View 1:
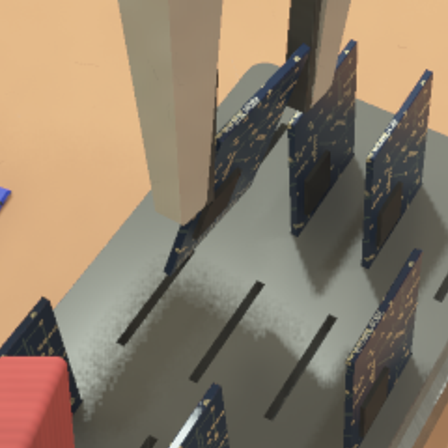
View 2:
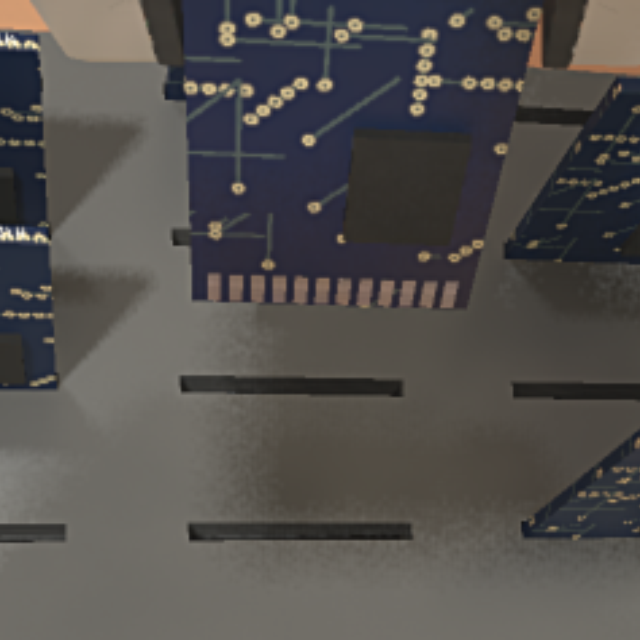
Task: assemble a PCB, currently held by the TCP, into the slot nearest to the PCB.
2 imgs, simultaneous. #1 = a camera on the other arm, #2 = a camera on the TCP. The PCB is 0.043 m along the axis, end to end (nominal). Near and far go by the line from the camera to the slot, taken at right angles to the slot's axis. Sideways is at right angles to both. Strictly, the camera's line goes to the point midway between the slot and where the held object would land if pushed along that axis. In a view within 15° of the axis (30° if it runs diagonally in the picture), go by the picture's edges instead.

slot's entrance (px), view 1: (227, 330)
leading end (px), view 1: (208, 227)
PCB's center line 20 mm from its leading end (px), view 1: (232, 169)
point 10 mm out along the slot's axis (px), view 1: (224, 304)
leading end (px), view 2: (330, 299)
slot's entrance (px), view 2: (293, 385)
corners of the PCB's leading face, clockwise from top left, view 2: (192, 288), (465, 297), (466, 310), (192, 302)
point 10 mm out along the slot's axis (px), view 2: (307, 354)
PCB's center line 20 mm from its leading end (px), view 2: (348, 138)
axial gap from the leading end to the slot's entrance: 32 mm
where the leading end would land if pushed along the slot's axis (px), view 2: (283, 410)
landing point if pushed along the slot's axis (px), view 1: (219, 318)
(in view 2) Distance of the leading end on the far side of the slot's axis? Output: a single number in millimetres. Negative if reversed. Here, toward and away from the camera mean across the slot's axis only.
-3
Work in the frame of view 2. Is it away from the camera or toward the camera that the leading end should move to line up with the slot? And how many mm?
3 mm away
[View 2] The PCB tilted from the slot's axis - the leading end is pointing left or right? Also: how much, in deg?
11° right
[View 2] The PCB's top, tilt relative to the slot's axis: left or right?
left
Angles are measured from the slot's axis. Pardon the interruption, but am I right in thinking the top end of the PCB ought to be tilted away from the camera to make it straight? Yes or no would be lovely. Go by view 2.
No
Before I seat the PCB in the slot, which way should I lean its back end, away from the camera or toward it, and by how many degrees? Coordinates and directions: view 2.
Toward the camera, by 12 degrees.
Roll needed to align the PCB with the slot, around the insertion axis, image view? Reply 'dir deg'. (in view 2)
ccw 3
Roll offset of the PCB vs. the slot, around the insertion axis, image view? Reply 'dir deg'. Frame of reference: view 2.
cw 3
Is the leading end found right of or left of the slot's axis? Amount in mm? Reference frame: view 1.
1 mm left
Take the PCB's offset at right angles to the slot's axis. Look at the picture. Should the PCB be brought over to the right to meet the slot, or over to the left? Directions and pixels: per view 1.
right
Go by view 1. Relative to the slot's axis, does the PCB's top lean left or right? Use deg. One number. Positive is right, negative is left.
+15
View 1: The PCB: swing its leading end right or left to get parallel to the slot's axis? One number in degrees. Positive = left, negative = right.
-15
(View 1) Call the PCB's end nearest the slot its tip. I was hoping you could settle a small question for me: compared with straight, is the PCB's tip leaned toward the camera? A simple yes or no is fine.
No
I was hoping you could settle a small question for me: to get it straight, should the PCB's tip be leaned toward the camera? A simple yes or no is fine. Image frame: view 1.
Yes
